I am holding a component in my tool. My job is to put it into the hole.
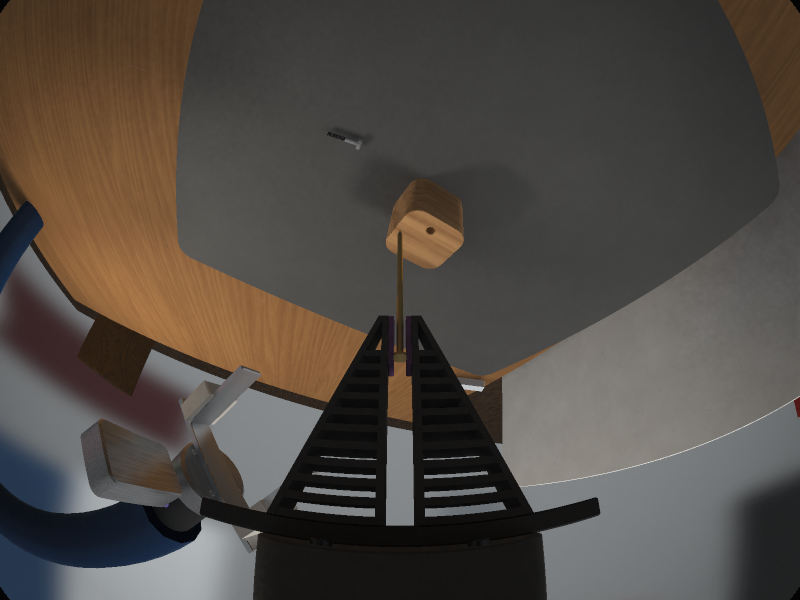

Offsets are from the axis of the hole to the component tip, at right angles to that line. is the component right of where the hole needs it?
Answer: no
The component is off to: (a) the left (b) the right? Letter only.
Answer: a
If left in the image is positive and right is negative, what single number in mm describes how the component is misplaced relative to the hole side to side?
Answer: +17 mm
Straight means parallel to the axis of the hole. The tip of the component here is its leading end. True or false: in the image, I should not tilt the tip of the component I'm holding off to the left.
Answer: True
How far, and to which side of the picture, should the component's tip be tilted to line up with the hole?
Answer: 6° to the right
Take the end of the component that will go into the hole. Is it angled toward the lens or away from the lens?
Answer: Away from the lens
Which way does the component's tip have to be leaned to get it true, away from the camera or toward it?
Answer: Toward
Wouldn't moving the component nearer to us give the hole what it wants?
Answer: No
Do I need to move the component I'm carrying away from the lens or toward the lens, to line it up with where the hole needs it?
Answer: I need to move it away from the lens.
